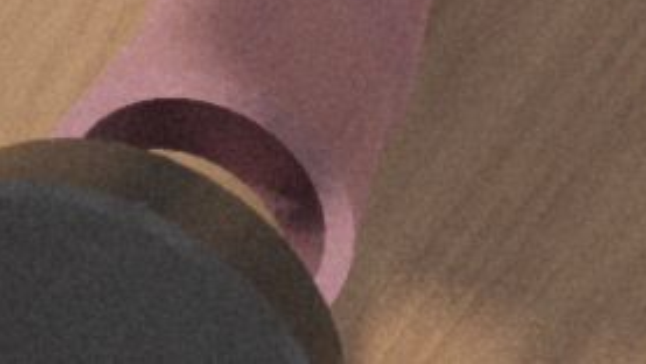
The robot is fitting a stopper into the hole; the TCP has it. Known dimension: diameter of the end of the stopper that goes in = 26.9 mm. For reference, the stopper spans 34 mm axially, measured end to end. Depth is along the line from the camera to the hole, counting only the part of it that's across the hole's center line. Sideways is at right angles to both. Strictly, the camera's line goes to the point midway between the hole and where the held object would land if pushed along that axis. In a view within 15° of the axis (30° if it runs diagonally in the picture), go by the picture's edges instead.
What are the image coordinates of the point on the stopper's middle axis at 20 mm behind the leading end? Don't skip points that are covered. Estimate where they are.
(111, 355)
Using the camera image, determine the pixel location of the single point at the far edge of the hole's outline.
(143, 313)
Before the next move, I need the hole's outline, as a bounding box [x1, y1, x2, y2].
[64, 98, 325, 331]
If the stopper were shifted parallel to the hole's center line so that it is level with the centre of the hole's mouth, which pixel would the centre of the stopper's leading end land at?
(191, 220)
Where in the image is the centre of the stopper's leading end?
(167, 266)
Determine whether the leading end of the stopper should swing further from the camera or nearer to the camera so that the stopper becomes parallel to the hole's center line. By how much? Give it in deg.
Nearer, 9.8°
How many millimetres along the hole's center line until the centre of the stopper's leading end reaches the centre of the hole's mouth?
9 mm
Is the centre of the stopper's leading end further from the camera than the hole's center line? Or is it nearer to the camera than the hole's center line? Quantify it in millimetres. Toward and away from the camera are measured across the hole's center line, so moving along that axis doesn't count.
0 mm
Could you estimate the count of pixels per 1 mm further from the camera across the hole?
8.2
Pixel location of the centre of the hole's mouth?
(191, 220)
